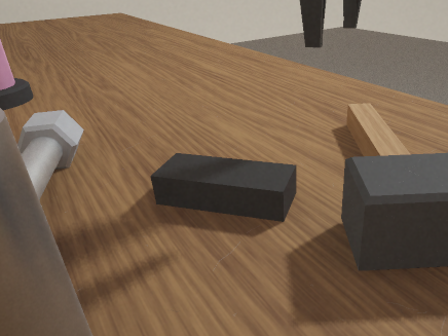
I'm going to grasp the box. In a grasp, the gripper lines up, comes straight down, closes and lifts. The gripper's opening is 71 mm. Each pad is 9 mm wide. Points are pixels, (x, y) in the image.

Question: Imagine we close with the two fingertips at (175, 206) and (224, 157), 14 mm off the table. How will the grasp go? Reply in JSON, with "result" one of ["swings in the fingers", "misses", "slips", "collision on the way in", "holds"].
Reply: {"result": "holds"}
